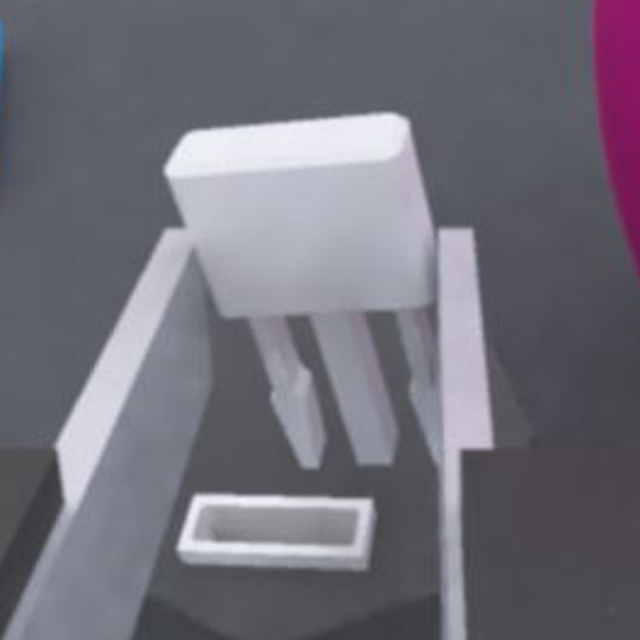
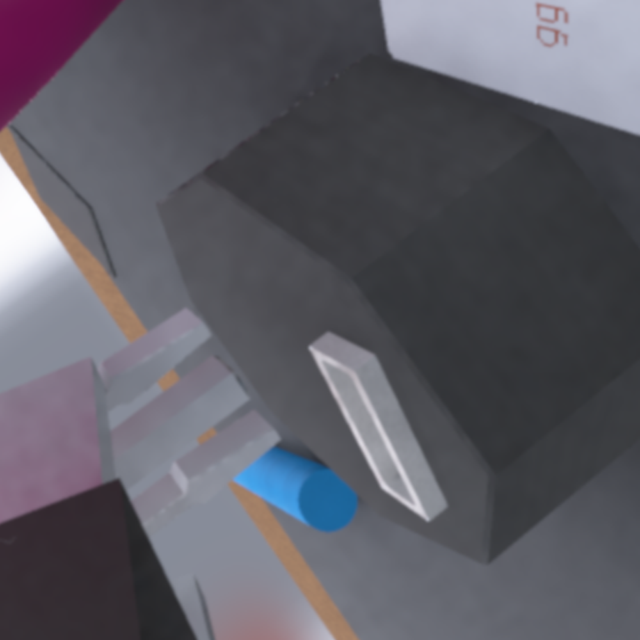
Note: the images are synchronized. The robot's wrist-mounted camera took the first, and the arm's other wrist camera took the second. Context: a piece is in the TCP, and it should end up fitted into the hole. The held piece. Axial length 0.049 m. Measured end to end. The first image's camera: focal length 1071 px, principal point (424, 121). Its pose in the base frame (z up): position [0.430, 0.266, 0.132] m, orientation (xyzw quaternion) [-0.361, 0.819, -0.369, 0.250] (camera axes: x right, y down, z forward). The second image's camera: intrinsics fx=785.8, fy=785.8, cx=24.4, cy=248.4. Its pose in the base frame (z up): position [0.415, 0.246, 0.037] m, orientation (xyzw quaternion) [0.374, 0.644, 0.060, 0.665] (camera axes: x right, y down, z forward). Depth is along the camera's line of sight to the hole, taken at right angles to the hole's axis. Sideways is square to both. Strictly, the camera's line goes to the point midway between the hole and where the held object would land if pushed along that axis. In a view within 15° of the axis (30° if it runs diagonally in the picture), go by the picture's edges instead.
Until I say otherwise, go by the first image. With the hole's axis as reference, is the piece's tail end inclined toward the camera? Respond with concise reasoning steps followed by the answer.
If it were straight, the piece would be seen about 37° from end-on
It's seen about 43° from end-on
Its tail end leans 43 - 37 = 6° away from the camera, so its tip points toward the camera
=> No
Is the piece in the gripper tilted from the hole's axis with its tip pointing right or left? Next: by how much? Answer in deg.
0°
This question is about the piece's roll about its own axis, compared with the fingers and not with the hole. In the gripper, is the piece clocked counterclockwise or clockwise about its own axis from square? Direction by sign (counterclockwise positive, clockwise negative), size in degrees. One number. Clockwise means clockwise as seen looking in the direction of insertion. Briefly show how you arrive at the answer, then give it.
Across its tip, its midline runs from (306, 452) to (455, 448)
Square in the fingers, that would run from (304, 460) to (455, 440)
So it's rolled about 8° clockwise
=> -8
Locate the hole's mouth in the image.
(275, 524)
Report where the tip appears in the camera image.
(379, 450)
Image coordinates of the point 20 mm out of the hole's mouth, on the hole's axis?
(238, 434)
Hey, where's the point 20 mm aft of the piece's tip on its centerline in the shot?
(344, 338)
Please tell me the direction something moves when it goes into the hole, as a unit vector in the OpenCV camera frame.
[0.14, 0.79, 0.60]
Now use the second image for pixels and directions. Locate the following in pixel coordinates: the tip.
(234, 374)
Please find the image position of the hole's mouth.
(369, 434)
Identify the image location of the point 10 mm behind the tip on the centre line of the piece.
(167, 423)
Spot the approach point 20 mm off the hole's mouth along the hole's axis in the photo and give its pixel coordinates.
(242, 534)
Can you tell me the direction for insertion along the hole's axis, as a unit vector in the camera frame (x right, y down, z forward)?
[0.81, -0.57, 0.11]
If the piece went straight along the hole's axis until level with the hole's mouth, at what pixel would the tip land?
(295, 328)
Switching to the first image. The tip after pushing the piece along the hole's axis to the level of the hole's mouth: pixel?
(391, 493)
